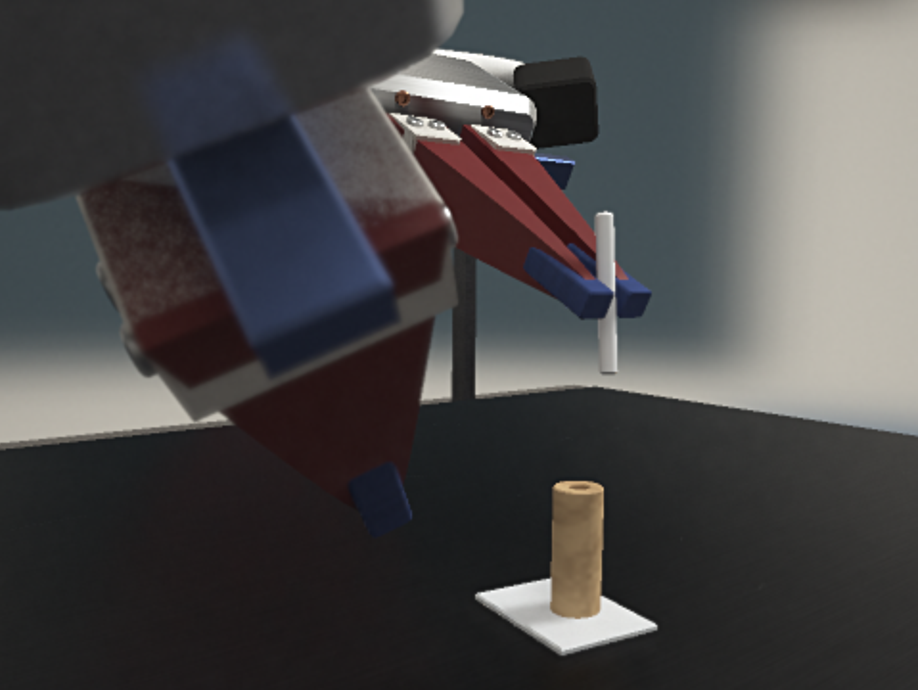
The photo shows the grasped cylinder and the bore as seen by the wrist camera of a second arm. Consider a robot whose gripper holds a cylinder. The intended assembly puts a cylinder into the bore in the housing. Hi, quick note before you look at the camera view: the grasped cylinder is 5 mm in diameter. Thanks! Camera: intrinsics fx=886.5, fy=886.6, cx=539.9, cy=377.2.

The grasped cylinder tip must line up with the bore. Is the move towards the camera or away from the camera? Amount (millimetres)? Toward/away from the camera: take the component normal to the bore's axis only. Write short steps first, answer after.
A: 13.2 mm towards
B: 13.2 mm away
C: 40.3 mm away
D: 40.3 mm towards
Bottom at [608, 374], bore at [578, 486]
Gap along the axis ≈ 28.5 mm
Pushed straight in, it lands at [605, 476]
Its miss has a component of 11.5 px away from the camera
Scale that way ≈ 0.87 px/mm
Offset = 11.5 / 0.87 = 13.2 mm
Final answer: A

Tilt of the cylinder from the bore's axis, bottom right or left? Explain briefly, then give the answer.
Bottom at [608, 374]
30 mm back along its center line: [605, 264]
If it were straight, that would be at [611, 264]
The difference has a component of 6.3 px left
At about 3.69 px/mm, that's 6.3 / 3.69 = 1.7 mm
Its top leans asin(1.7 / 30) = 3° that way, so its bottom points right
Final answer: right

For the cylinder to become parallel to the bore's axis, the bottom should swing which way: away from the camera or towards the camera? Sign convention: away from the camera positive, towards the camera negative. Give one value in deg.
4
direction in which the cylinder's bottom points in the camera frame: [0.03, 1.00, 0.04]
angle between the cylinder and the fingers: 57 deg
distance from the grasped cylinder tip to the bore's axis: 15.0 mm
